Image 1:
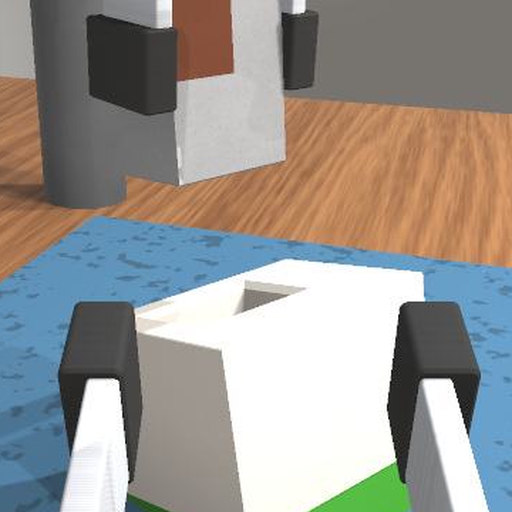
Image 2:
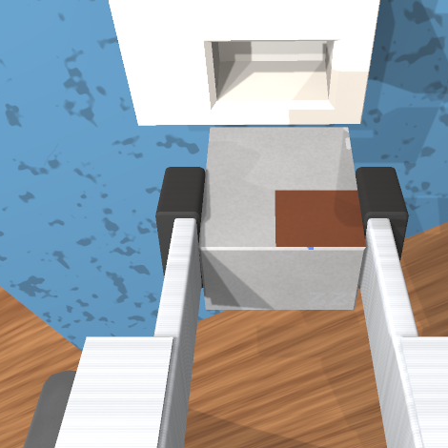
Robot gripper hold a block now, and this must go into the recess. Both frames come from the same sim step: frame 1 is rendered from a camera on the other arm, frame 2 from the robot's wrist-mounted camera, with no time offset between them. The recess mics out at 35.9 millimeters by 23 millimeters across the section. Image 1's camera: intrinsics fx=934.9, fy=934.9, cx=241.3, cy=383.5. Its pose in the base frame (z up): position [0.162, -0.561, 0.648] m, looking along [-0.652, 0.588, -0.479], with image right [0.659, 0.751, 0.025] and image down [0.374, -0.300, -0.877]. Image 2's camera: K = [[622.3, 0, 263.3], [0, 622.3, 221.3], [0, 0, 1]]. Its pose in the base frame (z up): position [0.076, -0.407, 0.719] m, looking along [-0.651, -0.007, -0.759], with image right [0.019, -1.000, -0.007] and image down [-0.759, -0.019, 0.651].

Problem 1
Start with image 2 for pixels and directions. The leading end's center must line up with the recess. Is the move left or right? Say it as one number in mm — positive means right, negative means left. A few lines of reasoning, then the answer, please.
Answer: Leading end at (278, 159), recess at (272, 76)
Gap along the axis ≈ 35.7 mm
Pushed straight in, it lands at (277, 71)
Its miss has a component of 4.5 px right
Scale that way ≈ 3.3 px/mm
Offset = 4.5 / 3.3 = 1.4 mm
=> -1.4
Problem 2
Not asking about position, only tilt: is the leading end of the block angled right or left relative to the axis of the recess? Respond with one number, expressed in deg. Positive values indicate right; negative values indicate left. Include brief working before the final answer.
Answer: Leading end at (278, 159)
30 mm back along its center line: (280, 243)
If it were straight, that would be at (279, 252)
The difference has a component of 0.9 px right
At about 4.22 px/mm, that's 0.9 / 4.22 = 0.2 mm
Its back end leans asin(0.2 / 30) = 0° that way
=> 0
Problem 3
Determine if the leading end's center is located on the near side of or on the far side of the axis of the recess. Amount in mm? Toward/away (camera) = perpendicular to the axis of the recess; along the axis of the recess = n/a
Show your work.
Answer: Image 2: leading end at (278, 159), recess at (272, 76)
Image 1: leading end at (205, 168), recess at (223, 302)
Let g be the gap along the axis, d the offset away from image 2's camera, and s the offset to the right in image 2
s ≈ 1.4 mm
In image 2 it looks 21.6 mm out along the axis: 0.64 g + 0.76 d = 21.6
In image 1 it looks 34.1 mm out along the axis: 0.97 g + 0.19 d - 0.16 s = 34.1
Solving: g = 35.7 mm, d = -1.6 mm
=> near side, 1.6 mm
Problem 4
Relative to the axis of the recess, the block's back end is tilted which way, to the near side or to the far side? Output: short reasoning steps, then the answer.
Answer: Leading end at (278, 159)
30 mm back along its center line: (280, 243)
If it were straight, that would be at (279, 252)
The difference has a component of 8.6 px to the near side
At about 2.38 px/mm, that's 8.6 / 2.38 = 3.6 mm
Its back end leans asin(3.6 / 30) = 7° that way, so its leading end points to the far side
=> near side
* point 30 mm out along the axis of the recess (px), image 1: (208, 190)
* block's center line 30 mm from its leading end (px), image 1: (197, 43)
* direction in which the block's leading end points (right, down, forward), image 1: [0.05, 0.91, 0.42]
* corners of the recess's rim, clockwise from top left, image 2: (210, 46), (334, 45), (328, 104), (216, 105)
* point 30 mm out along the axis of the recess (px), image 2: (273, 148)
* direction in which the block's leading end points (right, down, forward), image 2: [0.00, -0.72, 0.69]
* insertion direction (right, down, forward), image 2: [0.00, -0.80, 0.60]
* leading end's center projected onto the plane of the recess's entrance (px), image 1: (224, 304)
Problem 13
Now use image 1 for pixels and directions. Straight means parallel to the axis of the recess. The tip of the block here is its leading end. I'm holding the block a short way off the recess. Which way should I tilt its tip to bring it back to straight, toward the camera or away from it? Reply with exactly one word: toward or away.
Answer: toward
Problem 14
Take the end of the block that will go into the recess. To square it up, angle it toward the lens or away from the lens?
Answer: Toward the lens
